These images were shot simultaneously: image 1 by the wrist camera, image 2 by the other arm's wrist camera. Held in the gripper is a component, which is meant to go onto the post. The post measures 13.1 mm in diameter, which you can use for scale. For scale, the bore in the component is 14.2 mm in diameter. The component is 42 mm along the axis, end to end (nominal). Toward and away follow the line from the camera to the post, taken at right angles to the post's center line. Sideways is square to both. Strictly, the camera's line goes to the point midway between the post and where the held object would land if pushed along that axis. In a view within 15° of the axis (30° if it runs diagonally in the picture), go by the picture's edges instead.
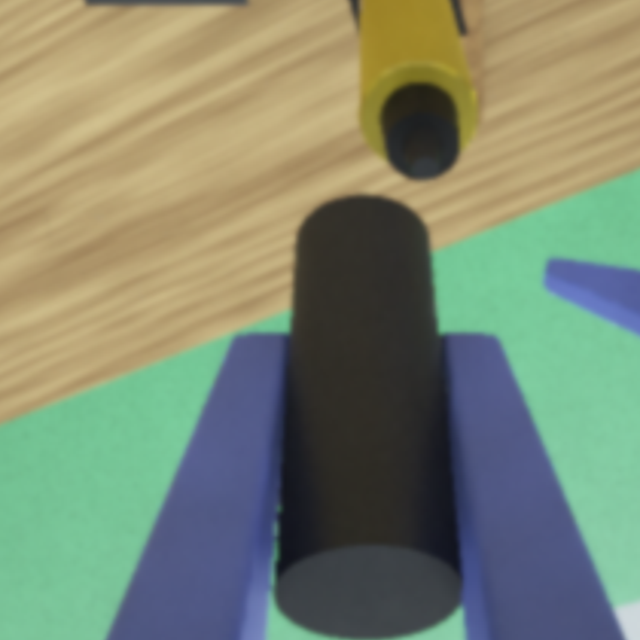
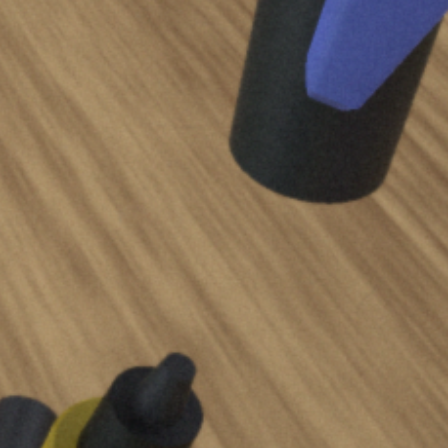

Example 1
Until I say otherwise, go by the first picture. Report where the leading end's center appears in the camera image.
(362, 242)
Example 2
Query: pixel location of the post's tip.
(425, 169)
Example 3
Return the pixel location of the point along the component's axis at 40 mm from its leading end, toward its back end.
(368, 569)
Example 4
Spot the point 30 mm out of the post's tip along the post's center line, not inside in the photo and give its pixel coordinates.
(440, 284)
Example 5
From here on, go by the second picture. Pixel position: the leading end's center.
(307, 154)
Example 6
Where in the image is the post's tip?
(180, 365)
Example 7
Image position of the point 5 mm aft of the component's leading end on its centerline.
(319, 113)
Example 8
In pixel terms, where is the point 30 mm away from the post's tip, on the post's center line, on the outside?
(299, 163)
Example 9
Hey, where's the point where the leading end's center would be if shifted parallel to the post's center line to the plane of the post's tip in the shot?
(210, 318)
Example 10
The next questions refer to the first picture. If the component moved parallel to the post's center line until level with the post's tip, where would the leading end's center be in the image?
(363, 150)
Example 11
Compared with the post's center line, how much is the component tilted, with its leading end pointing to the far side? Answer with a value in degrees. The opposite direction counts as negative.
-13.7
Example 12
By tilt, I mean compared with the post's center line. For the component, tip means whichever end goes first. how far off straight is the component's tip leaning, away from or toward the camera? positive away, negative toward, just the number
-13.7°
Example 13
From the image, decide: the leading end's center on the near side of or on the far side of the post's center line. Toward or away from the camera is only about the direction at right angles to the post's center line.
Near side
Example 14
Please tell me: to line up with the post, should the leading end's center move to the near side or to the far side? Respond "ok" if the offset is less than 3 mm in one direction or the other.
Far side
